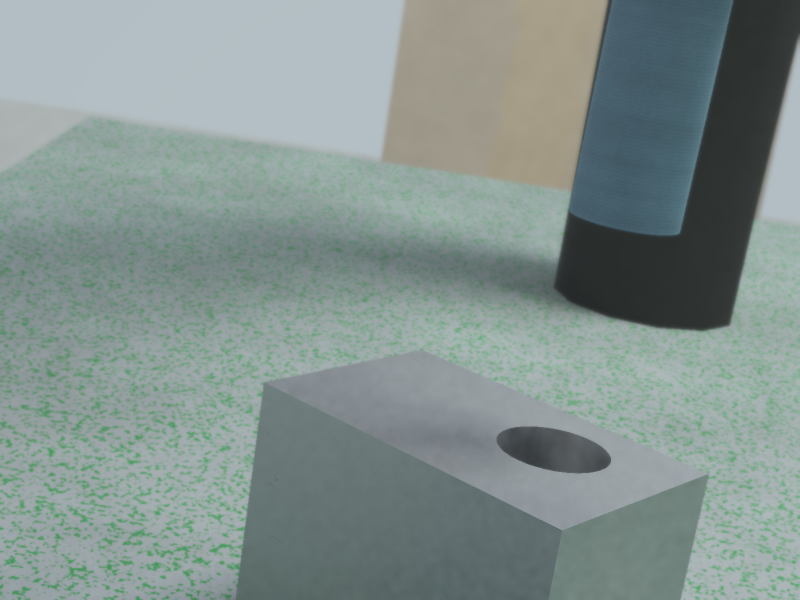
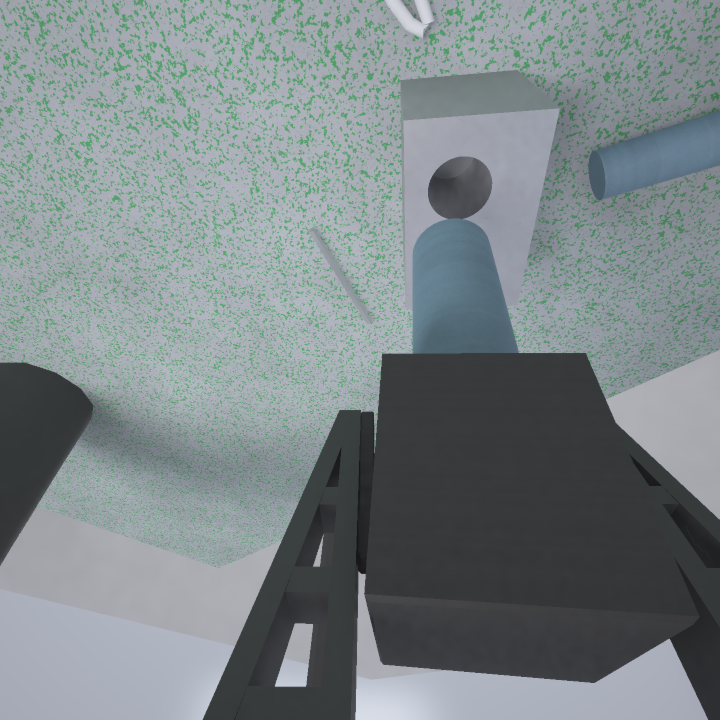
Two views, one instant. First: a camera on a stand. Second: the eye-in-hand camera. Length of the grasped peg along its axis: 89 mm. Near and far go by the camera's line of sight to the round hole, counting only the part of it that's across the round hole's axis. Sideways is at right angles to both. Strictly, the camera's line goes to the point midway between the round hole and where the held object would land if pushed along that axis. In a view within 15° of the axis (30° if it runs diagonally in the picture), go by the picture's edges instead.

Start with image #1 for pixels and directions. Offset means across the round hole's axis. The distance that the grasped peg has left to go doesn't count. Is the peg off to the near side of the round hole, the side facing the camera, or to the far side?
far
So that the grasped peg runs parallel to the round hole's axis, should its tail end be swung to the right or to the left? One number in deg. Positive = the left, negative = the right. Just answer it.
1
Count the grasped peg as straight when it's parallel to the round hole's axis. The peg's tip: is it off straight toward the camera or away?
Toward, by 2°.
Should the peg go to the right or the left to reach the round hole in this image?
The left
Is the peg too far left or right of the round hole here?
right
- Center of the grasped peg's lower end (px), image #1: (624, 220)
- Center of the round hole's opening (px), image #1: (553, 449)
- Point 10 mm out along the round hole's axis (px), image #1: (563, 399)
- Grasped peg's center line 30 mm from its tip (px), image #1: (659, 56)
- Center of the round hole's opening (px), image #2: (459, 189)
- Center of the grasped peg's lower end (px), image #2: (450, 254)
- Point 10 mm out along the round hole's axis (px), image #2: (463, 202)
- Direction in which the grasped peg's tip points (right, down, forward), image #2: [0.09, -0.70, 0.71]
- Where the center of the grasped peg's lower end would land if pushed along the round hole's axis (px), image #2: (437, 189)
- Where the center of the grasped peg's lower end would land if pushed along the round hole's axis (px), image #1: (579, 443)
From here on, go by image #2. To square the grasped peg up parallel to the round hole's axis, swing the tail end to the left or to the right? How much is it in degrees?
Right, 2°
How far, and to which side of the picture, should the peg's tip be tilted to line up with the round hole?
2° to the left
